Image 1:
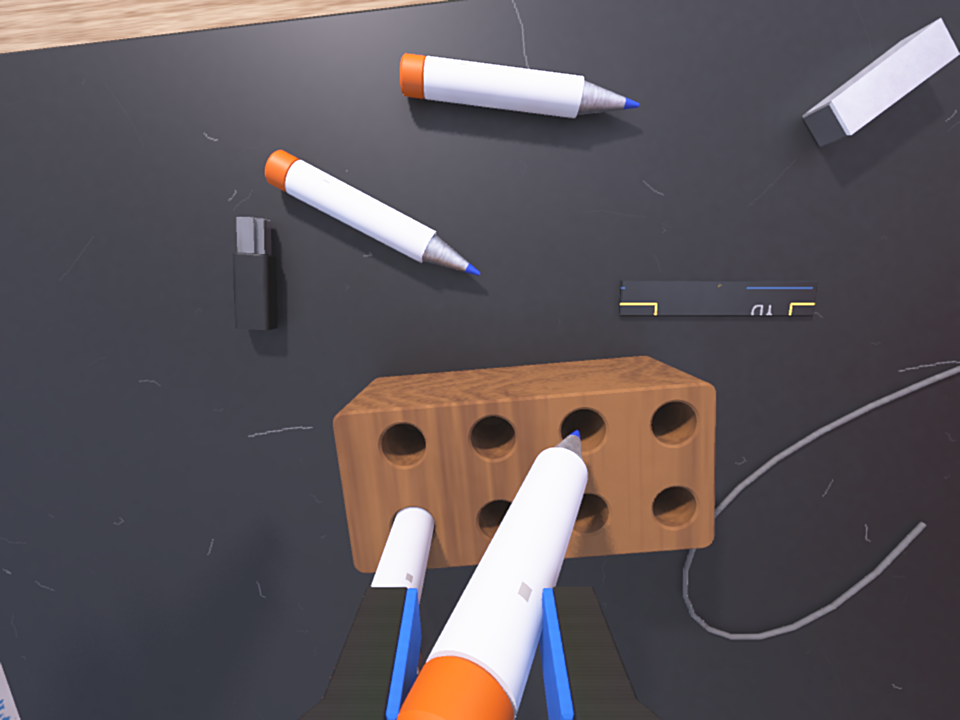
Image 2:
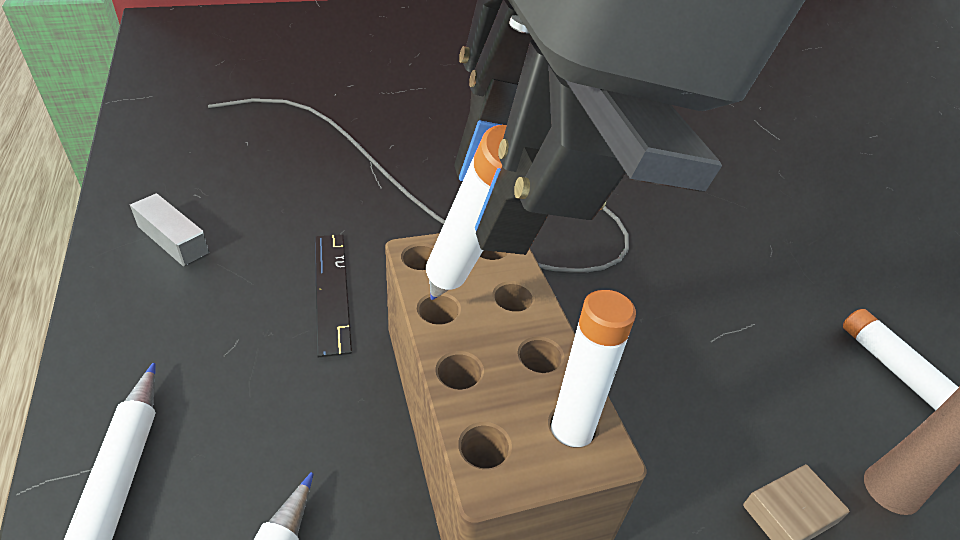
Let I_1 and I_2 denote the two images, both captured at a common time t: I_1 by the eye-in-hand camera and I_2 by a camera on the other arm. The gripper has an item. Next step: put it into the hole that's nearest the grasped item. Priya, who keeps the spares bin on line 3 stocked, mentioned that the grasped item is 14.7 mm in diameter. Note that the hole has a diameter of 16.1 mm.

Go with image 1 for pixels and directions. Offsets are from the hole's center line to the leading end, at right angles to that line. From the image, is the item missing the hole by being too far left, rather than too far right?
Yes
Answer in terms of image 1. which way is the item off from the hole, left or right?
left
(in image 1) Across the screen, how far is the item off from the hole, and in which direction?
5 mm to the left
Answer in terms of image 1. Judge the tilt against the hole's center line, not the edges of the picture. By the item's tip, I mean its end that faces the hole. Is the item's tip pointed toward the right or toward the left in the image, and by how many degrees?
Toward the right, 22°
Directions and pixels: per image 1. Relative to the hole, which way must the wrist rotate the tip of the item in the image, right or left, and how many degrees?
Left, 22 degrees
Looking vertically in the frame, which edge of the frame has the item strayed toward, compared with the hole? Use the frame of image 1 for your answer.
The top edge
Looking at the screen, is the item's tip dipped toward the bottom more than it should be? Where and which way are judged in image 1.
No
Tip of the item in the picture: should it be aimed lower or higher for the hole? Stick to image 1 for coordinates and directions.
lower
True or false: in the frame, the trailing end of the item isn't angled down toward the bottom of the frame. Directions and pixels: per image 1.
False
